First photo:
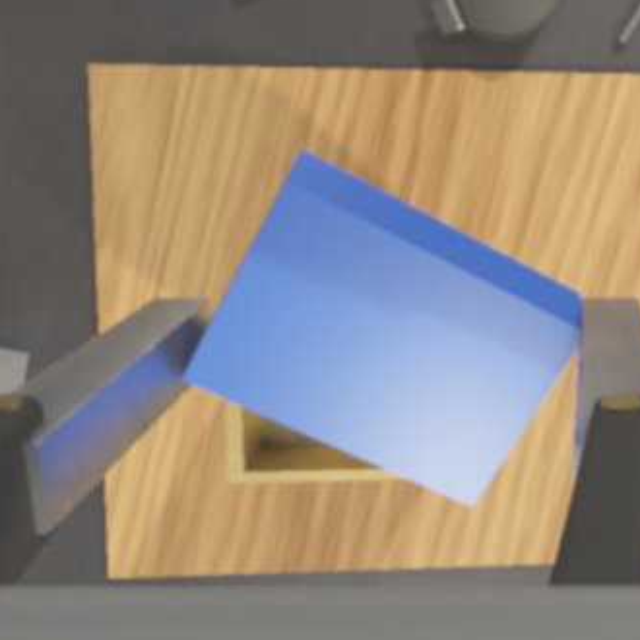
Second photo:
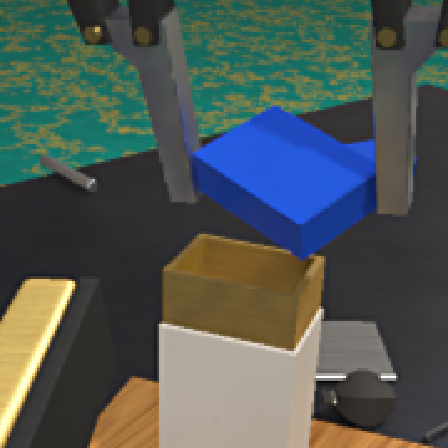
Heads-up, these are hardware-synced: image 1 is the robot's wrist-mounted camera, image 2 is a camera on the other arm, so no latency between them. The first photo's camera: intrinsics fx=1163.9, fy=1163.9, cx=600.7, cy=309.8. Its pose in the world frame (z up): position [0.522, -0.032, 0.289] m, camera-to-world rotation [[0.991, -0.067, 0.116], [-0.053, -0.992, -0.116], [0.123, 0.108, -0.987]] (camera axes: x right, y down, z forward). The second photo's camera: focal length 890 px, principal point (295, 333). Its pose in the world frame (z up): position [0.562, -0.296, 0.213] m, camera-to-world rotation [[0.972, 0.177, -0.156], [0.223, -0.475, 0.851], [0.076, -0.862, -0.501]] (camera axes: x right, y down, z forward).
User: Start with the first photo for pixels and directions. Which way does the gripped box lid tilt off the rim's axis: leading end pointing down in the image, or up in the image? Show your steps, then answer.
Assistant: Leading end at (393, 313)
10 mm back along its center line: (388, 344)
If it were straight, that would be at (389, 321)
The difference has a component of 23.9 px down in the image
At about 7.06 px/mm, that's 23.9 / 7.06 = 3.4 mm
Its back end leans asin(3.4 / 10) = 20° that way, so its leading end points up in the image
Answer: up
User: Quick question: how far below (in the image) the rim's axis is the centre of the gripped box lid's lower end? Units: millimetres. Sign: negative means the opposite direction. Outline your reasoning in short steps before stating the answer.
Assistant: Leading end at (393, 313), rim at (354, 394)
Gap along the axis ≈ 16.9 mm
Pushed straight on, it lands at (398, 301)
Its miss has a component of 91.8 px up in the image
Scale that way ≈ 6.07 px/mm
Offset = 91.8 / 6.07 = 15.1 mm
Answer: -15.1
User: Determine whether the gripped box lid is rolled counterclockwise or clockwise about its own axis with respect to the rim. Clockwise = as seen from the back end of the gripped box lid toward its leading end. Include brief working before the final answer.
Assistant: Across its leading end, its midline runs from (250, 244) to (524, 377)
Matched to the rim, that would run from (236, 313) to (545, 313)
So it's rolled about 29° clockwise
Answer: clockwise
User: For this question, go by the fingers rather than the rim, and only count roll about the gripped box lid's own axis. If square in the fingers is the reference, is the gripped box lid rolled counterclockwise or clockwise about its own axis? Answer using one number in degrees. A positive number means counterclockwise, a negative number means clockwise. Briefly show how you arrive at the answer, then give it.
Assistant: Across its leading end, its midline runs from (250, 244) to (524, 377)
Square in the fingers, that would run from (237, 319) to (545, 307)
So it's rolled about 32° clockwise
Answer: -32
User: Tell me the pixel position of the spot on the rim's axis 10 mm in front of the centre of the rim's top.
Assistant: (348, 406)
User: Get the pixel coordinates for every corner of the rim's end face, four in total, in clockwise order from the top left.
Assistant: (223, 308), (478, 306), (479, 477), (228, 483)
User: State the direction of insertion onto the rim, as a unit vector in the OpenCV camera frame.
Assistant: [-0.12, -0.11, 0.99]
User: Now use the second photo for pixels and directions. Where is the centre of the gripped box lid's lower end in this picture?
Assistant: (289, 197)
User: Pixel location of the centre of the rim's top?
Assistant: (246, 263)
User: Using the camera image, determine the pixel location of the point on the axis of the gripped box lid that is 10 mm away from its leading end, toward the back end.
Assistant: (287, 170)
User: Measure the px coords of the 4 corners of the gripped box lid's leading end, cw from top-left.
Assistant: (198, 189), (277, 140), (382, 204), (302, 261)
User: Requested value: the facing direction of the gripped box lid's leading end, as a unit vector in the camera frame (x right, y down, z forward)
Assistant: [0.04, 0.66, 0.75]
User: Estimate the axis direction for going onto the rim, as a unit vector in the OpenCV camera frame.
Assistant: [-0.08, 0.86, 0.50]
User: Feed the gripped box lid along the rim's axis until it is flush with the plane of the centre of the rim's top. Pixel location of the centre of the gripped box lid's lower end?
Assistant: (285, 248)
